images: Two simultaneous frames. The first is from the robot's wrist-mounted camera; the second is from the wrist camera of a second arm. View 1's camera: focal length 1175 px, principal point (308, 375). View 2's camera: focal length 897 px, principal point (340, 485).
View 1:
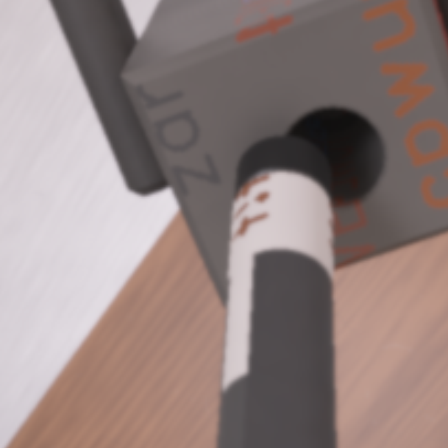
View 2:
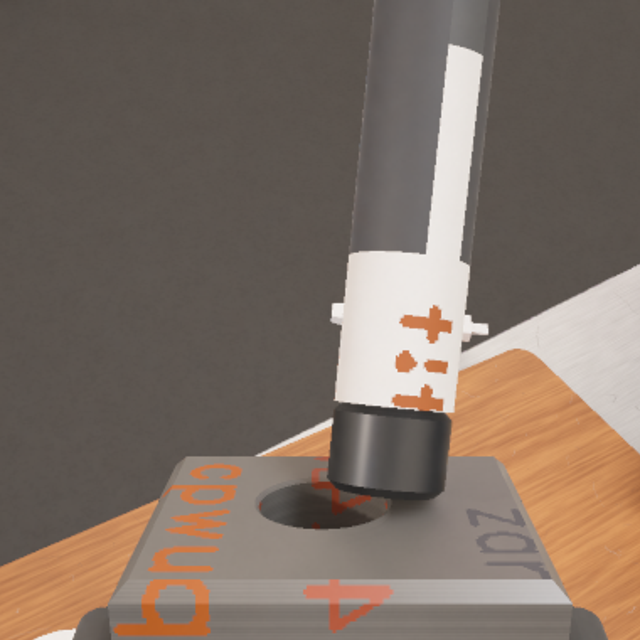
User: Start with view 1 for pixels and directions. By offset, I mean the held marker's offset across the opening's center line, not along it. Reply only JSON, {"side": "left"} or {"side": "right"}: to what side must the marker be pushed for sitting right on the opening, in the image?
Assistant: {"side": "right"}
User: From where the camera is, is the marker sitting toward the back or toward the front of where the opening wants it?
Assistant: back
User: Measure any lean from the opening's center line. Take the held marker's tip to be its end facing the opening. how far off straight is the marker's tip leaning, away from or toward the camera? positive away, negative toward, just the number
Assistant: -16°
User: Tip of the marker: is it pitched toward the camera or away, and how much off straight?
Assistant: Toward, 16°
